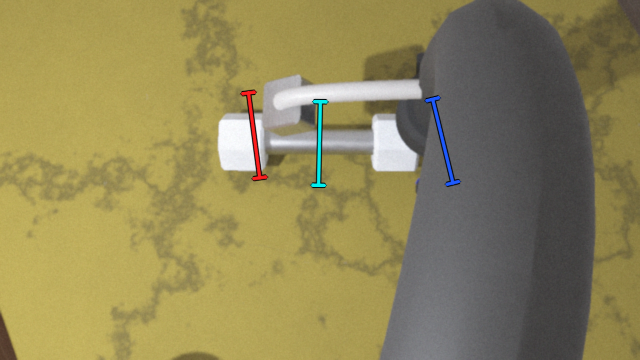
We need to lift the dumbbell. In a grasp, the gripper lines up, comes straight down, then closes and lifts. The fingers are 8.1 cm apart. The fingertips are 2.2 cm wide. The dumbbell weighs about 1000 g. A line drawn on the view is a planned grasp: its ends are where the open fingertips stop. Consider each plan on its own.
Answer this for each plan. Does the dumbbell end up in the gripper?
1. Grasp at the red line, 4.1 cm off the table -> No.
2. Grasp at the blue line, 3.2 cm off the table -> No.
